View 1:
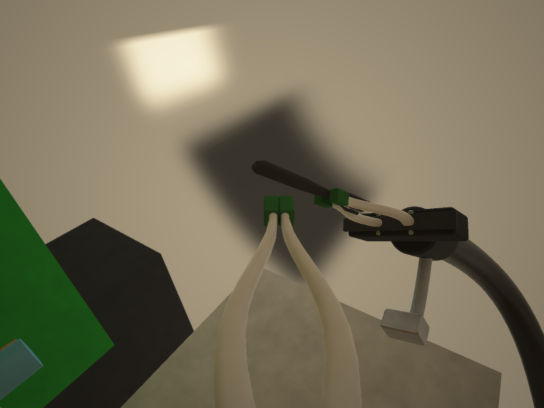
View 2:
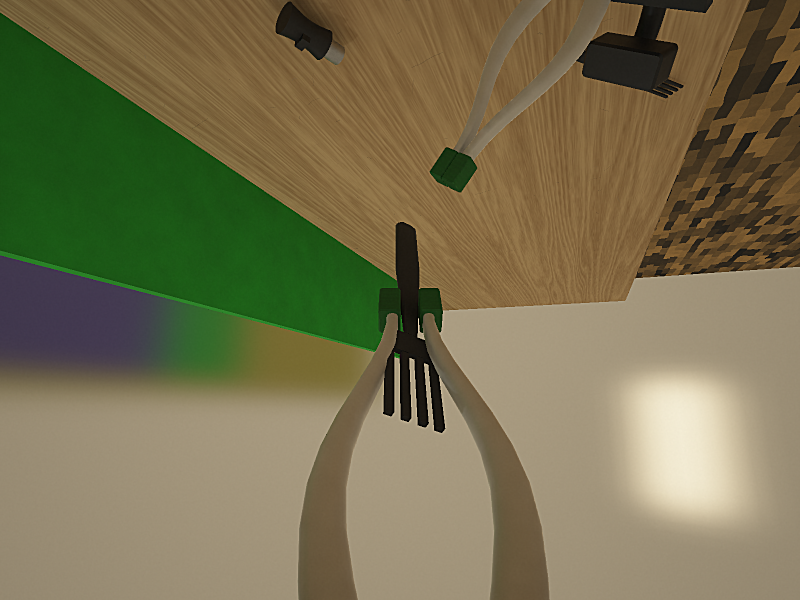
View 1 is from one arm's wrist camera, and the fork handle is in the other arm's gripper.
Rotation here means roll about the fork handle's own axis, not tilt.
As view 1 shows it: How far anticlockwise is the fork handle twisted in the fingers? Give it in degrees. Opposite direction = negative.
+25.5
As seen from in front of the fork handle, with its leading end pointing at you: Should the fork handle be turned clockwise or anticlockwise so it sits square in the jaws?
Clockwise
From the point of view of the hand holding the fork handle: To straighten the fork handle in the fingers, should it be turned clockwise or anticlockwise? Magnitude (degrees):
Anticlockwise, 25.5°
